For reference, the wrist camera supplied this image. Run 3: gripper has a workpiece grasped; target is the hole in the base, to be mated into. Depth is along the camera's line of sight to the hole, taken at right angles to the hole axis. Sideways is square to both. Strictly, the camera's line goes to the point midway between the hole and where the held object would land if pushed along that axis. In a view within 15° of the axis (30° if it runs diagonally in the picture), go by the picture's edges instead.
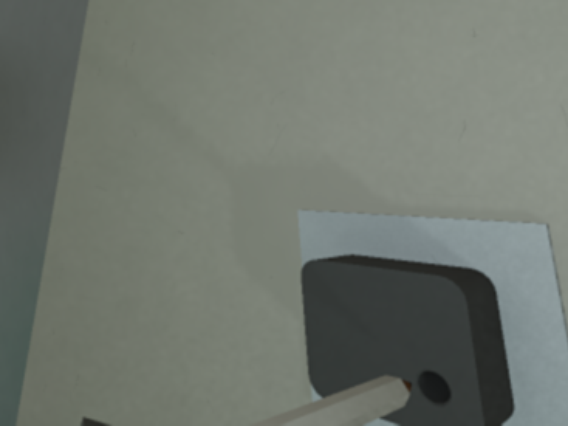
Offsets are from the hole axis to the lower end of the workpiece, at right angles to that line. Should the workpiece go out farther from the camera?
No

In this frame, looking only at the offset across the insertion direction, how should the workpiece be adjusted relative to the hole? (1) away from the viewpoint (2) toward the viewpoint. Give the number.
2

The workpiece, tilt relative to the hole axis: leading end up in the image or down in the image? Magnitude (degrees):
Down, 2°

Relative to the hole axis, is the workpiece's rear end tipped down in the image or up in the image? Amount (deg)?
Up, 2°
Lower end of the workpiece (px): [410, 383]
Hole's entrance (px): [433, 387]
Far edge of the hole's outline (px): [421, 393]
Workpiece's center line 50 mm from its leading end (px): [320, 421]
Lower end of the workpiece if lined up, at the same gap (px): [423, 393]
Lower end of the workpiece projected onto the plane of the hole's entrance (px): [420, 378]
